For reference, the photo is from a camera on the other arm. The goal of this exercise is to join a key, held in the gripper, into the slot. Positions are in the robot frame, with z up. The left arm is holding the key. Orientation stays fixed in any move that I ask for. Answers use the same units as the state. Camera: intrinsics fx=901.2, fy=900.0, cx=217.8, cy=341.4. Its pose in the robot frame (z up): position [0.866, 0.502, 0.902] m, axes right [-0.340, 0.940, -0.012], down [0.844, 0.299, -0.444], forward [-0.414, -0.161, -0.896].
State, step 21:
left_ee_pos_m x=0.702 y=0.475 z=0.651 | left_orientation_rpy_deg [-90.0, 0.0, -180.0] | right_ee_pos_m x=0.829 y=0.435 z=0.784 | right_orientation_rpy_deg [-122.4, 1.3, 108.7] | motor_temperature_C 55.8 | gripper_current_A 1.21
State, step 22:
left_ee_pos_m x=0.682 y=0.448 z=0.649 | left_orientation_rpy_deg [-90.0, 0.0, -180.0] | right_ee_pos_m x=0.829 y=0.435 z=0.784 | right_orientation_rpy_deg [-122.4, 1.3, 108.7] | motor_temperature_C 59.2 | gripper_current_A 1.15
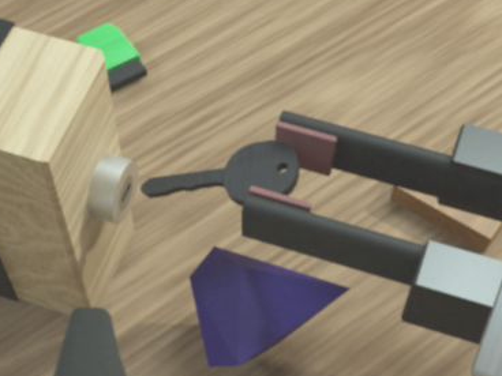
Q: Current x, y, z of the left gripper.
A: x=0.682 y=0.448 z=0.649
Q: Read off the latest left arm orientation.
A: [-90.0, 0.0, -180.0]
